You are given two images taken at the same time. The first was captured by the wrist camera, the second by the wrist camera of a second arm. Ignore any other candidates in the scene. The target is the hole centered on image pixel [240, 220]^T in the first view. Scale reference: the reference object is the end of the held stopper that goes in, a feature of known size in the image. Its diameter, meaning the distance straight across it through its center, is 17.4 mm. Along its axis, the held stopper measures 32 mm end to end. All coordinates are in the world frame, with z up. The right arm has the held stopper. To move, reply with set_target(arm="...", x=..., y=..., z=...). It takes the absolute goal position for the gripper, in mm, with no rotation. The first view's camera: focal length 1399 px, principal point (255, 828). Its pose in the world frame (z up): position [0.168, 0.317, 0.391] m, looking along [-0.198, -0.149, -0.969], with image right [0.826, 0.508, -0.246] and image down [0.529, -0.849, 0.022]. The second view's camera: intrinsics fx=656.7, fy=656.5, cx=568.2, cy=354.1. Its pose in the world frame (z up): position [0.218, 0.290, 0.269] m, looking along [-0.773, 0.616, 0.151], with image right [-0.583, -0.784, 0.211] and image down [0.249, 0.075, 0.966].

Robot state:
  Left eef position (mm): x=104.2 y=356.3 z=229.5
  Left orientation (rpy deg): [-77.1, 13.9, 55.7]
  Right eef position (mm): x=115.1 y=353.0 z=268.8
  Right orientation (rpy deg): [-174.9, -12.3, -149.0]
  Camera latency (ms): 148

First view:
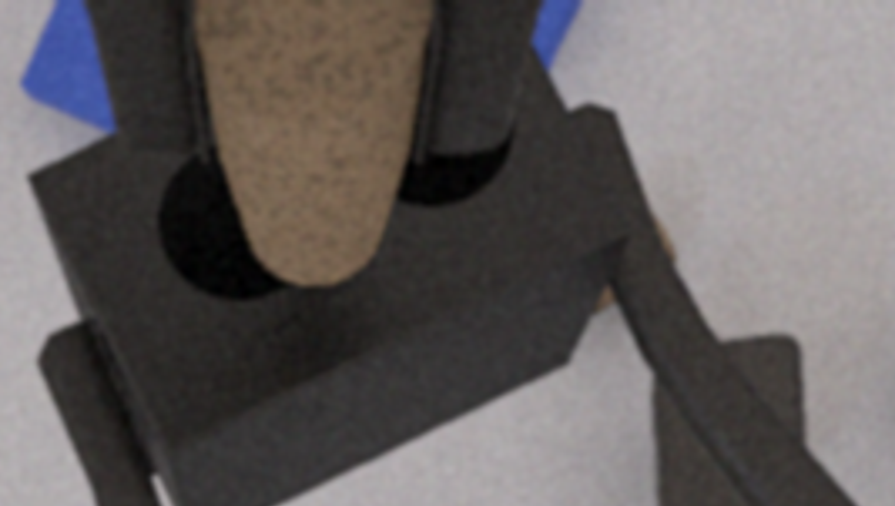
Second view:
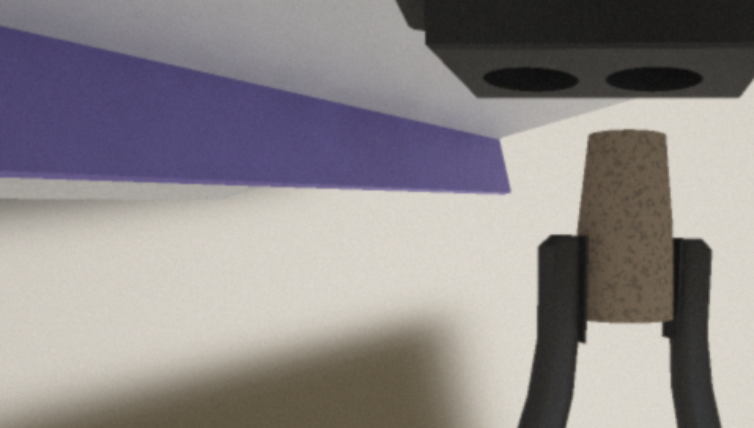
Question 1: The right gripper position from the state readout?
x=115.1 y=353.0 z=268.8
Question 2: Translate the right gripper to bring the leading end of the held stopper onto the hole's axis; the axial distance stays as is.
set_target(arm="right", x=105.2, y=353.8, z=270.0)
